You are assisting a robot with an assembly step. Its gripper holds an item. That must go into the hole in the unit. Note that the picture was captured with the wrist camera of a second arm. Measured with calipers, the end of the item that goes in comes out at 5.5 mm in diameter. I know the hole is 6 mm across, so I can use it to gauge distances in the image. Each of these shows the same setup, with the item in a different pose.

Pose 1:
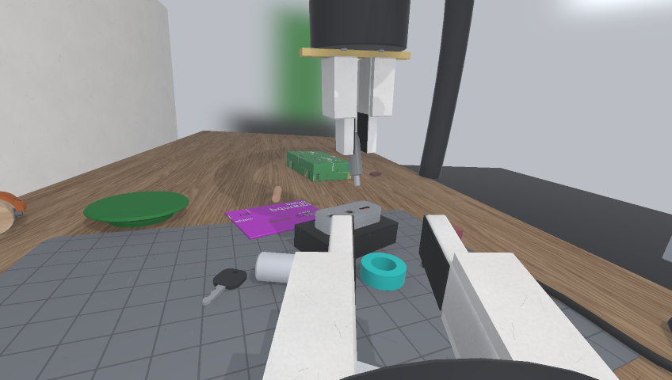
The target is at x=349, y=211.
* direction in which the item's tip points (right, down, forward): [0.09, 1.00, -0.03]

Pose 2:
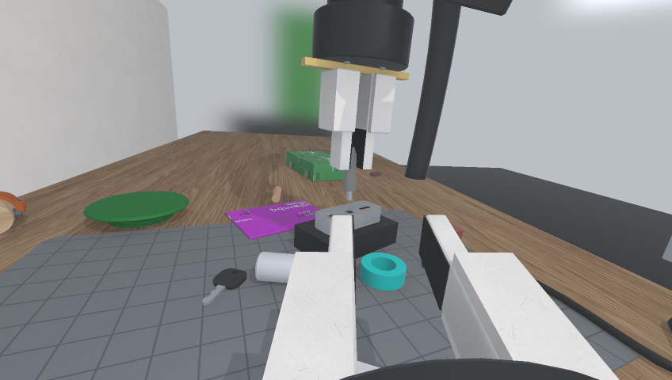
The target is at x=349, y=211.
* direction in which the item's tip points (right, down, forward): [0.00, 0.95, 0.31]

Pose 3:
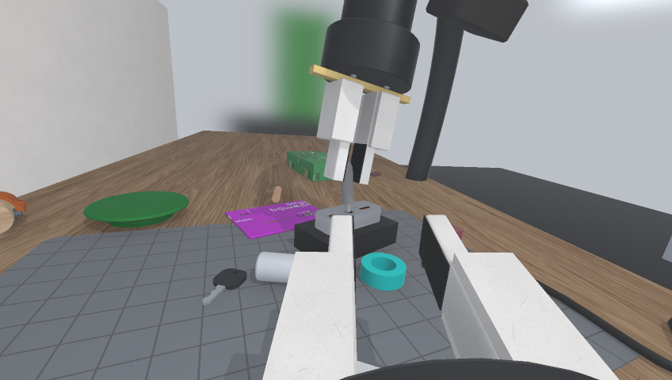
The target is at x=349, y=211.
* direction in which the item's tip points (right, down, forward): [0.06, 0.90, 0.43]

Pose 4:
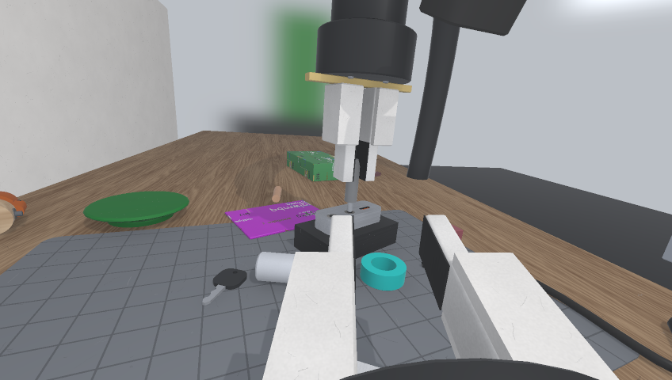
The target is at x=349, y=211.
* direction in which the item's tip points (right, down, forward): [-0.07, 0.96, 0.27]

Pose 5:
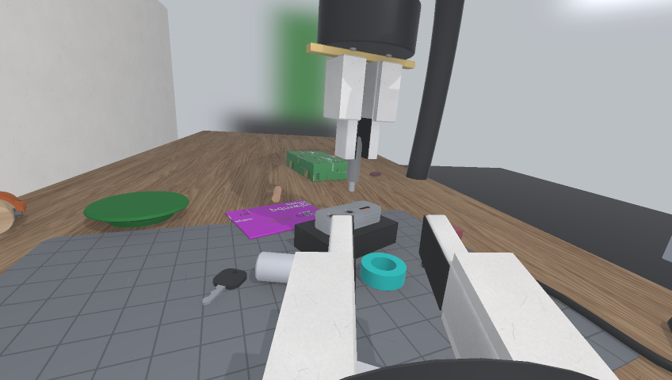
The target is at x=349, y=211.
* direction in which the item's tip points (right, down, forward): [-0.07, 0.96, 0.27]

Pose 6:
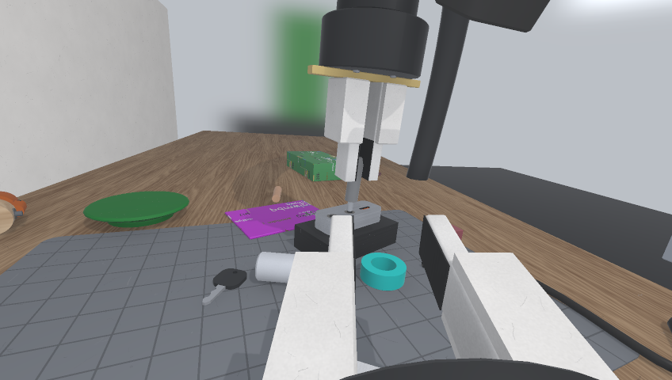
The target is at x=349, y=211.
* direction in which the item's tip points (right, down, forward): [-0.13, 0.94, 0.31]

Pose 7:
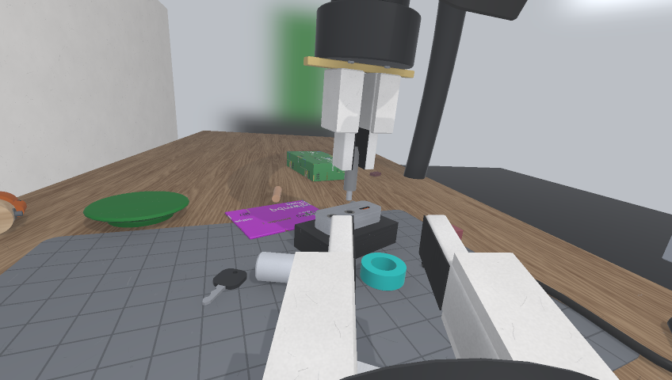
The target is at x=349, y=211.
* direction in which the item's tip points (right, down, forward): [-0.07, 0.96, 0.28]

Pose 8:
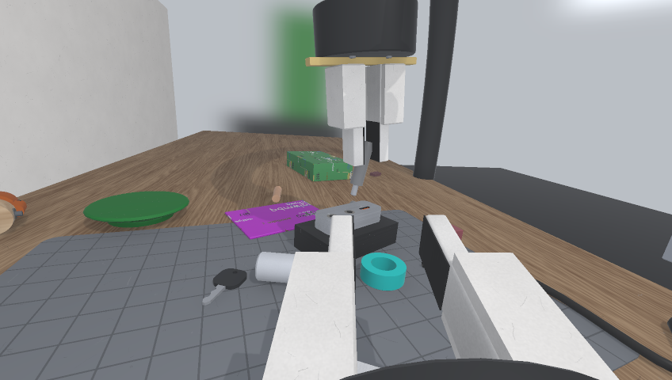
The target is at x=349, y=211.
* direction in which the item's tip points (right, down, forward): [-0.25, 0.95, 0.16]
